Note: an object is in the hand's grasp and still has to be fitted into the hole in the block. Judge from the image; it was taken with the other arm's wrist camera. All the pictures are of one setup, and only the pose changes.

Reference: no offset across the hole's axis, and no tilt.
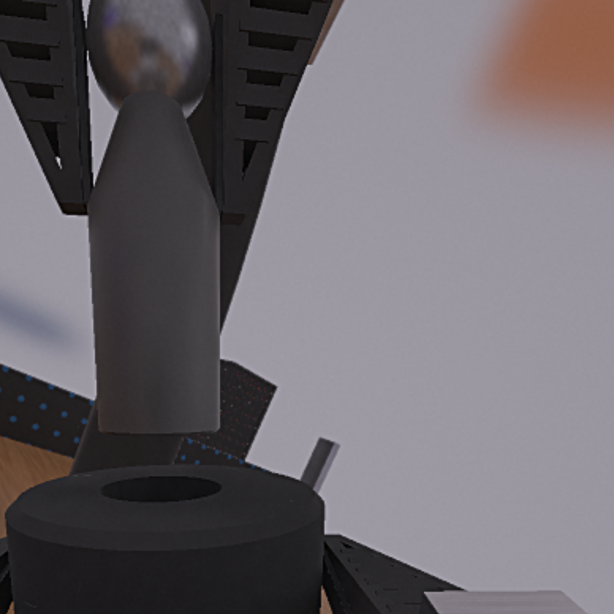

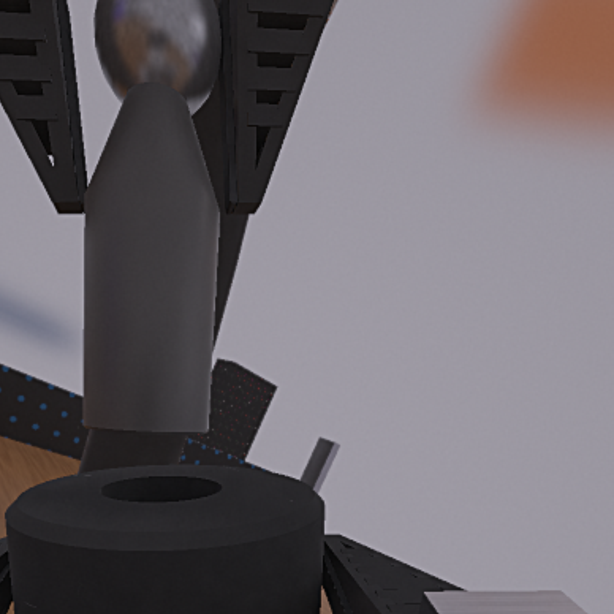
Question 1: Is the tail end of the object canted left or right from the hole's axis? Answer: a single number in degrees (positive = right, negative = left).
4

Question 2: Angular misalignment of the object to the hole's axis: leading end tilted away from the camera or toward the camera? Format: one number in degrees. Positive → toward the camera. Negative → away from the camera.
1

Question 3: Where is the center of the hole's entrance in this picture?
x=161, y=487

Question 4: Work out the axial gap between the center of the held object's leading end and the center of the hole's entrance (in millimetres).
11 mm

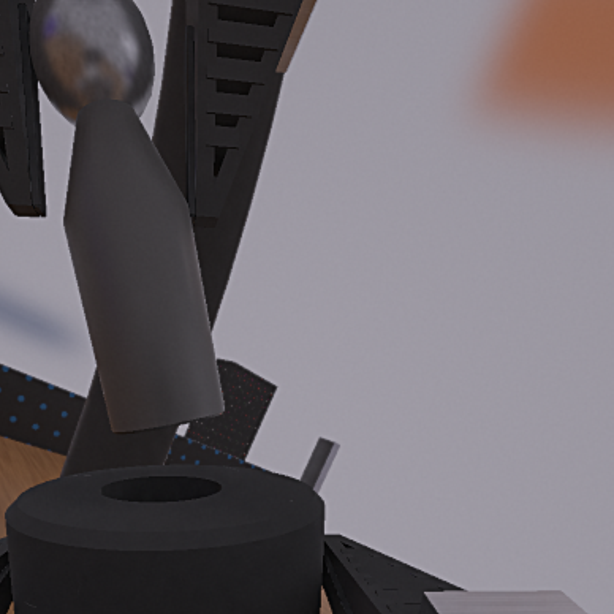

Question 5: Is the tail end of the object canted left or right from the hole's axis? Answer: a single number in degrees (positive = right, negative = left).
-10

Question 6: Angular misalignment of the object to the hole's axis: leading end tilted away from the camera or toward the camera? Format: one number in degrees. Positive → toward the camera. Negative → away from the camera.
-1

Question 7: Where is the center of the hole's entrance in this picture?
x=161, y=487

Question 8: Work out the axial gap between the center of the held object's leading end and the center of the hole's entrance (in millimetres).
12 mm

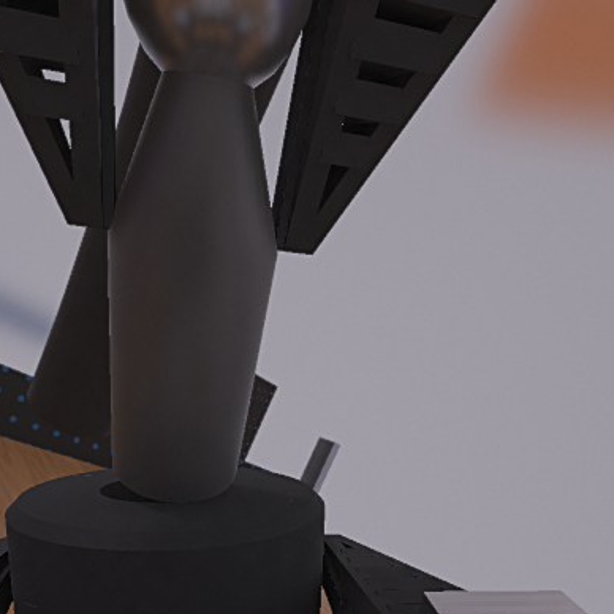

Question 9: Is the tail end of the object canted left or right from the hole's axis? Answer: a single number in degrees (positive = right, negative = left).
4

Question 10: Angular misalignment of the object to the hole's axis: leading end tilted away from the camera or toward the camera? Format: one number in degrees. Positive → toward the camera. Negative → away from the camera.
-27

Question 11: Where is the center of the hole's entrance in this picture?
x=161, y=487

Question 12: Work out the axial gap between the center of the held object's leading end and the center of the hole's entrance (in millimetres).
5 mm

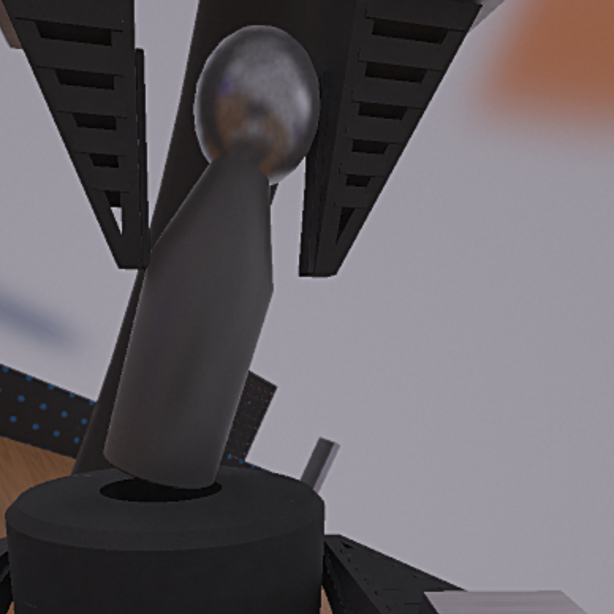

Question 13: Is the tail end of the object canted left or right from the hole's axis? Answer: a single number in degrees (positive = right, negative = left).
16

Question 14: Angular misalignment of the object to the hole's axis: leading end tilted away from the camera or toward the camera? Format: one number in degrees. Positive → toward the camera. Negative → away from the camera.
-8

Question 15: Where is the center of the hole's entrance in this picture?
x=161, y=487

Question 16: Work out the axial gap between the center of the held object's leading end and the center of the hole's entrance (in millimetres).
3 mm

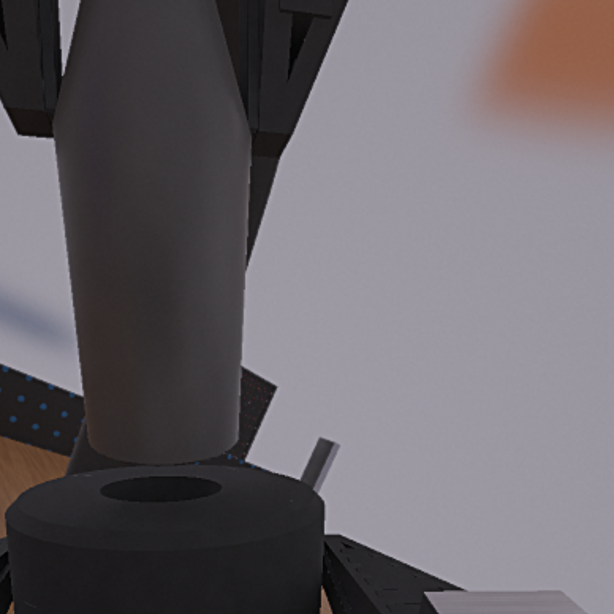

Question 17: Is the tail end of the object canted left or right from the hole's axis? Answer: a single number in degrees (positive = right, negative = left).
-1

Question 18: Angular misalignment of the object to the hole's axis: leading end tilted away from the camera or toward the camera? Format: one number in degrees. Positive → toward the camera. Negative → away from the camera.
-15

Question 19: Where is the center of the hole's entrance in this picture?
x=161, y=487

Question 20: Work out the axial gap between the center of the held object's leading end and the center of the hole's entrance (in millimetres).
11 mm

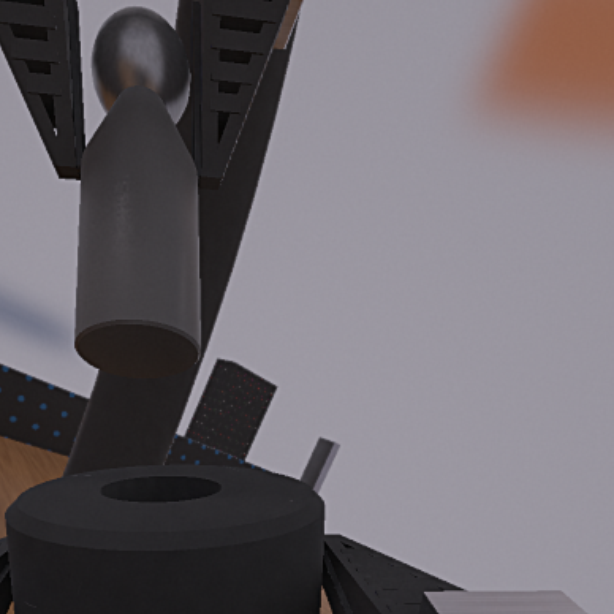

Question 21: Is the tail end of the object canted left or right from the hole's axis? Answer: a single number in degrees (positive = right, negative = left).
2

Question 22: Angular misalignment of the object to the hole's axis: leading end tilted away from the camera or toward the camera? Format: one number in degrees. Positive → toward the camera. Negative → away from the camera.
21

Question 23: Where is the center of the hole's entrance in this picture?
x=161, y=487

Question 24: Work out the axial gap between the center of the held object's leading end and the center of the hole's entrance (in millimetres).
24 mm

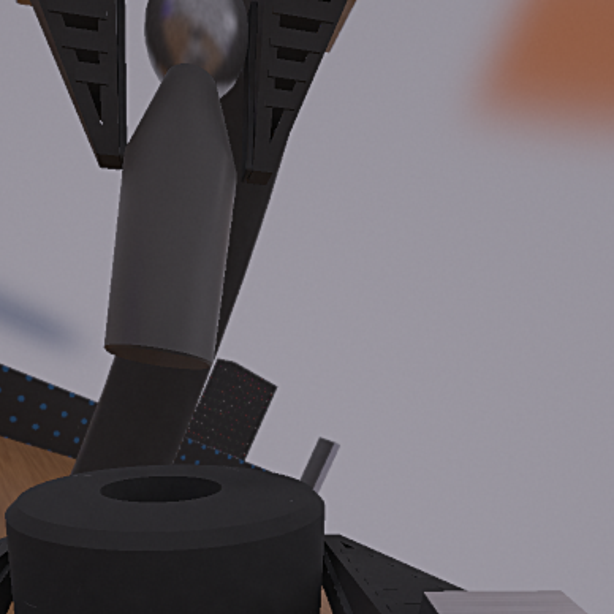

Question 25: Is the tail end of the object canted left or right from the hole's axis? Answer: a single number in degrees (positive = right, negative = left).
8

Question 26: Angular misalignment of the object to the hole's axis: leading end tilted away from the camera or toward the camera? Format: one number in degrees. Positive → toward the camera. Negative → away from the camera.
4

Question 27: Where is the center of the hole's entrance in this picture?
x=161, y=487

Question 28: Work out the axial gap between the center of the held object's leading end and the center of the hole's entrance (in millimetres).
24 mm
